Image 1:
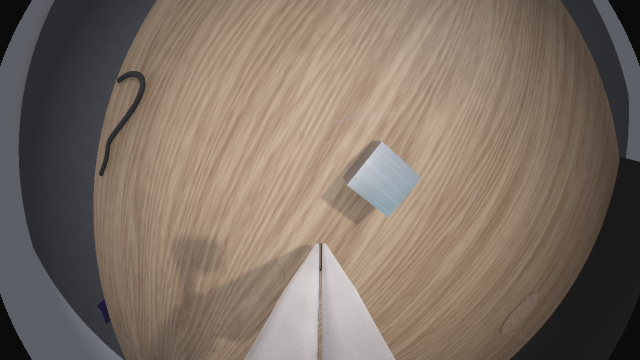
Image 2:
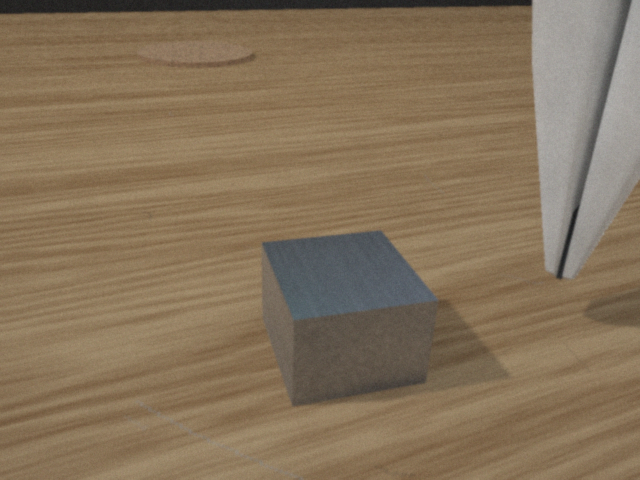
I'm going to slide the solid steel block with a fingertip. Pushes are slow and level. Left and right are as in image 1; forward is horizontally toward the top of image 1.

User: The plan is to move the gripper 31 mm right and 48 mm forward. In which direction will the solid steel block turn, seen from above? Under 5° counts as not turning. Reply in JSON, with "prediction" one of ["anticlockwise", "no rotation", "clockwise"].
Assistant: {"prediction": "clockwise"}

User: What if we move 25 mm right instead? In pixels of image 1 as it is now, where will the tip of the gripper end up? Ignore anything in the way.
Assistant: (355, 248)
